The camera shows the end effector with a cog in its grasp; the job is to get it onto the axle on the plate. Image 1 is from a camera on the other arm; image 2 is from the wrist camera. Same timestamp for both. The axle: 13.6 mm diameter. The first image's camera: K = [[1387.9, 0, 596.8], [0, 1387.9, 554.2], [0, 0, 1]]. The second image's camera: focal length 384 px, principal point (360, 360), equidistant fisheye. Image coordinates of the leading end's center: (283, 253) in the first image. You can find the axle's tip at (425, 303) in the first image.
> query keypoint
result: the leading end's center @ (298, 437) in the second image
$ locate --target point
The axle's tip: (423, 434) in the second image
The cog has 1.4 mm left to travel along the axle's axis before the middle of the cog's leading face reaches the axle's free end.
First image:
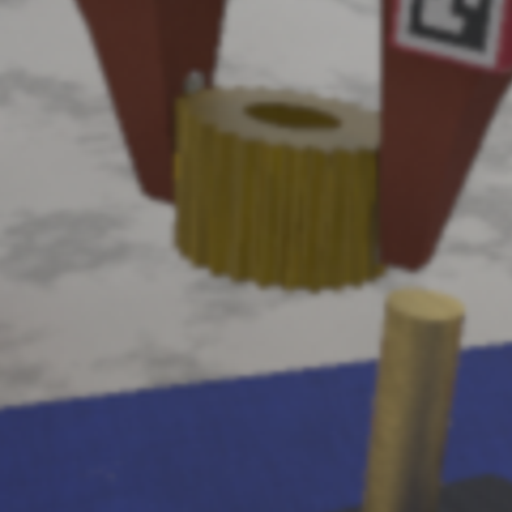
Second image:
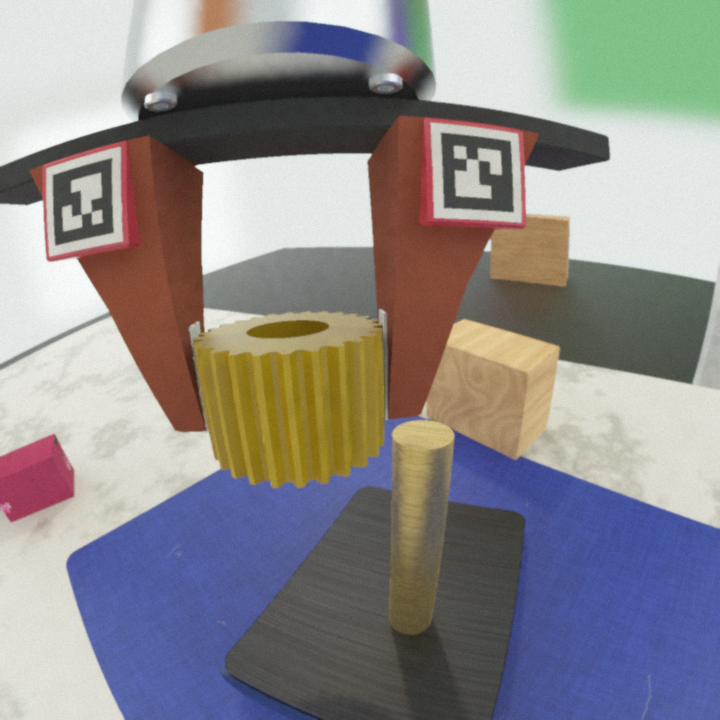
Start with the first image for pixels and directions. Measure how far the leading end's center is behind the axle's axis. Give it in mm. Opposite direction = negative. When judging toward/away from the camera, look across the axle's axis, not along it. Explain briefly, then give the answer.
The first image: leading end at (283, 253), axle at (425, 303)
The second image: leading end at (298, 437), axle at (423, 434)
Let g be the gap along the axis, d the offset away from the first image's camera, and s the offset to the right in the first image
s ≈ -24.7 mm
In the first image it looks 4.8 mm out along the axis: 0.93 g + 0.35 d + 0.02 s = 4.8
In the second image it looks -26.1 mm across the axis (right is positive): -0.64 d + 0.77 s = -26.1
Solving: g = 1.5 mm, d = 11.1 mm
So: +11.1
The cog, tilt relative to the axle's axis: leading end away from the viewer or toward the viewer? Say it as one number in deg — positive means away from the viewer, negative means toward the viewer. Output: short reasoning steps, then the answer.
If it were straight, the cog would be seen about 70° from end-on
It's seen about 70° from end-on
Its tail end leans 70 - 70 = 0°
So: 0
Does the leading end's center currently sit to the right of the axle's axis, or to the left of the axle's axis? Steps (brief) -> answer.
Leading end at (283, 253), axle at (425, 303)
Gap along the axis ≈ 1.4 mm
Pushed straight on, it lands at (282, 261)
Its miss has a component of 146.7 px to the left
Scale that way ≈ 5.94 px/mm
Offset = 146.7 / 5.94 = 24.7 mm
So: Left
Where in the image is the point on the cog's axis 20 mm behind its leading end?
(291, 138)
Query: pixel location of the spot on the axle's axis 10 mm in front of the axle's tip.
(432, 247)
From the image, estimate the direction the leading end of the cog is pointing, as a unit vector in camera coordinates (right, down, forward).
[-0.18, 0.85, 0.49]
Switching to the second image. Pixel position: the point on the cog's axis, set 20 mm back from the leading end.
(289, 346)
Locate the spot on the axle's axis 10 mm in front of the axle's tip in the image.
(424, 391)
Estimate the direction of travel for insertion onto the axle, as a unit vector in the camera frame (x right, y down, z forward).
[0.03, 0.96, 0.29]
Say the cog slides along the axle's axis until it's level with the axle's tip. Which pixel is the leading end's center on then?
(298, 443)
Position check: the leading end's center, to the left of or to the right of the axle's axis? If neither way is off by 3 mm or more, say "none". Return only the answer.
Left
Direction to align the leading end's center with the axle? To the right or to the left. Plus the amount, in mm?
Right, 27.0 mm
